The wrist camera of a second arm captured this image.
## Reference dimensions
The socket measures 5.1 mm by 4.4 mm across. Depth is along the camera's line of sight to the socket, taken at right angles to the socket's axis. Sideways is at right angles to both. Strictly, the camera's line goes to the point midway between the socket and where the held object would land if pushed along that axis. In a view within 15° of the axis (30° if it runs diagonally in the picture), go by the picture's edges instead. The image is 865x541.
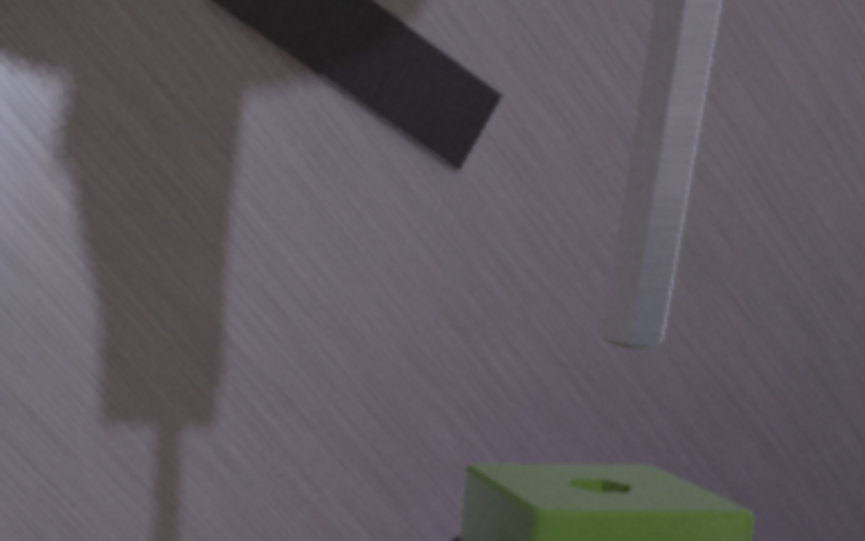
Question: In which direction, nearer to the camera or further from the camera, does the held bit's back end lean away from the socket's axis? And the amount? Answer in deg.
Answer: nearer, 6.3°
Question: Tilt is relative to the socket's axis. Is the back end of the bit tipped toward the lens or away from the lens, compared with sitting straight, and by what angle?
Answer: Toward the lens, 6.3°
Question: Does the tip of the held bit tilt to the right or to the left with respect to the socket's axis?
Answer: left
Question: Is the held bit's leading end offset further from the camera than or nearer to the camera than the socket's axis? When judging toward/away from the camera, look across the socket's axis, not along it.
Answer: nearer
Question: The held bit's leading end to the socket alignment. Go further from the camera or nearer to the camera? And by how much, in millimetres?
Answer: further, 2.4 mm
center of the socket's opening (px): (599,485)
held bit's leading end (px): (631,342)
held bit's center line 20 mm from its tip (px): (676,70)
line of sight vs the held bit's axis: 77.0°
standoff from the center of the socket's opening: 11.9 mm
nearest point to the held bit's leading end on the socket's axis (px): (613,337)
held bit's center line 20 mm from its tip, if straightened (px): (658,70)
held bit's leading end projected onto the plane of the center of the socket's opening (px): (617,494)
